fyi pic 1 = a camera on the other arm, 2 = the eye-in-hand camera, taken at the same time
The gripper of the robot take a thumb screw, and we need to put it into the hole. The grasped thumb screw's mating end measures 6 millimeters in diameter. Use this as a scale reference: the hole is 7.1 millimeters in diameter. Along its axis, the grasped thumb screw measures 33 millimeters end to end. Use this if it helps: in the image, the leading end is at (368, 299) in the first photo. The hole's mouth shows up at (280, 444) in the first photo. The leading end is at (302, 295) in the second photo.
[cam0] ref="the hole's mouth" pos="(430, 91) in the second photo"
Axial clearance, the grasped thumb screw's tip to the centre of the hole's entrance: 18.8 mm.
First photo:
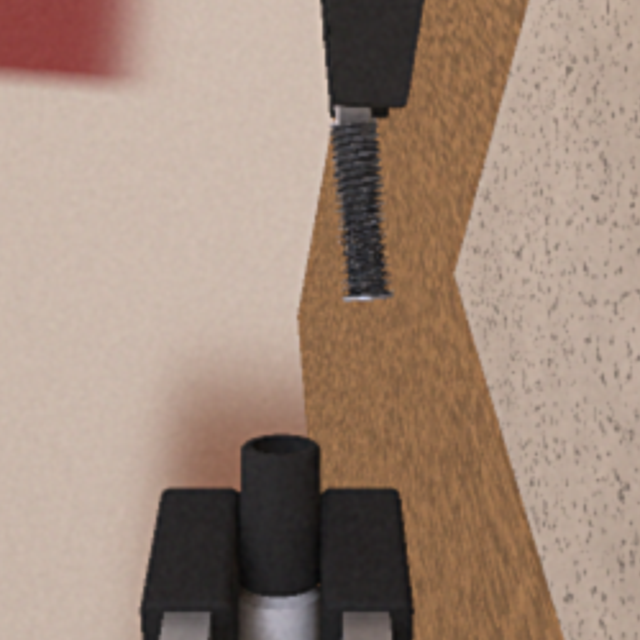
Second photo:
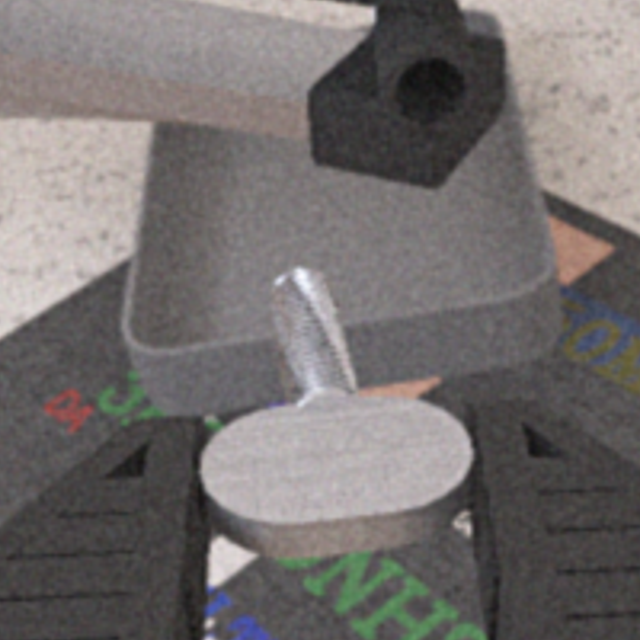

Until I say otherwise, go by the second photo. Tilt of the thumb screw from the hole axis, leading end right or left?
left

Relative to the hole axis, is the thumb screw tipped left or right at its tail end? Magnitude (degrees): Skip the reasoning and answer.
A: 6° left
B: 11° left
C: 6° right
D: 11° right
C

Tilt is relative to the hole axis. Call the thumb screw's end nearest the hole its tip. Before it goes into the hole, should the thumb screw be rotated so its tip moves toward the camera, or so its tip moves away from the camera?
It should be rotated so its tip moves toward the camera.

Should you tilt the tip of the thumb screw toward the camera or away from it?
toward

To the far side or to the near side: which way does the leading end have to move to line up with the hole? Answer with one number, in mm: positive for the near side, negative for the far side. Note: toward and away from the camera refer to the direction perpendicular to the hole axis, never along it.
+9.4

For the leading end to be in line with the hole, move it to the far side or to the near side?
near side
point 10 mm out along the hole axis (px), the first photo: (281, 357)
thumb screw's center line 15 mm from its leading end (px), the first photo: (356, 162)
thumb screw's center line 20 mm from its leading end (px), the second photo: (327, 425)
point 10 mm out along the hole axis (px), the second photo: (439, 141)
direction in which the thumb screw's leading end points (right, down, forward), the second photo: [-0.13, -0.57, 0.81]
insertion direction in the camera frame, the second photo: [-0.03, -0.63, 0.77]
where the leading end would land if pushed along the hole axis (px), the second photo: (300, 189)
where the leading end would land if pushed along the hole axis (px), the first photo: (370, 482)
